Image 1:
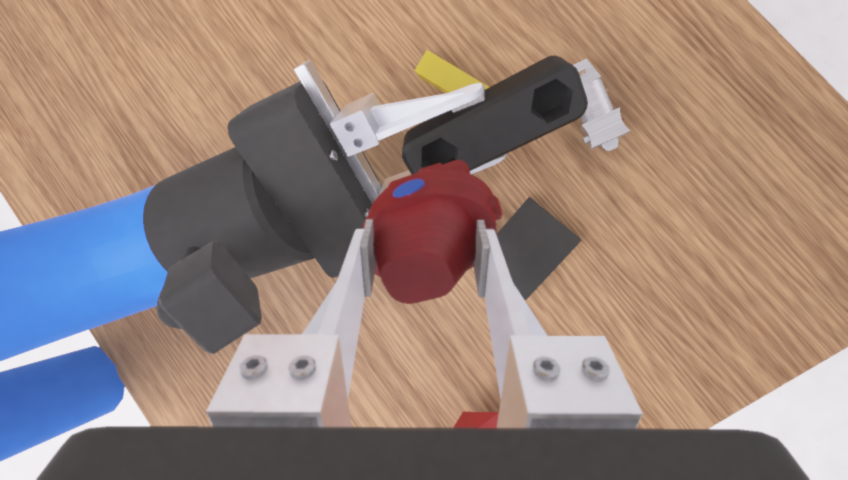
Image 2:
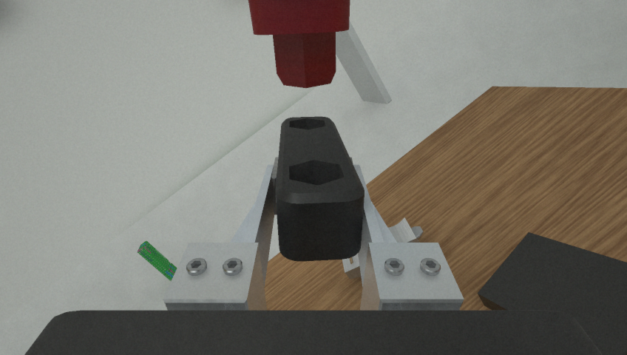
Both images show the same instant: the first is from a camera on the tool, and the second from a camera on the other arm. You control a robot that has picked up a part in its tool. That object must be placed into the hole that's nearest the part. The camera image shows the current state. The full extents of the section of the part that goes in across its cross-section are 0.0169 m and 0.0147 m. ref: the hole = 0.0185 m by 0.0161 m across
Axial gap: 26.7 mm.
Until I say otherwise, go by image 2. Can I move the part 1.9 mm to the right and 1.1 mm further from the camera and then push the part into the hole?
Not yet. Swing the part's back end 2° to the right and 6° further from the camera, pivoting on its tip. Twist it 6° anticlockwise, as seen from its back end. Then make that move, and slide it straight in.
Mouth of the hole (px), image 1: (439, 157)
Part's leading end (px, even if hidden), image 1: (436, 179)
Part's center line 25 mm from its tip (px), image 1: (430, 210)
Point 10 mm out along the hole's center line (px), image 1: (440, 166)
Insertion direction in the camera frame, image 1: [0.00, -0.53, 0.85]
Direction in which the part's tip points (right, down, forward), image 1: [0.11, -0.53, 0.84]
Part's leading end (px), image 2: (307, 80)
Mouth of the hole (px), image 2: (315, 171)
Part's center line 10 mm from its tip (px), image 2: (305, 39)
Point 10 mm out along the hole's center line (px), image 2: (315, 140)
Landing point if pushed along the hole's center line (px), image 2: (309, 173)
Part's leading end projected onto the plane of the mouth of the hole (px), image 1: (435, 154)
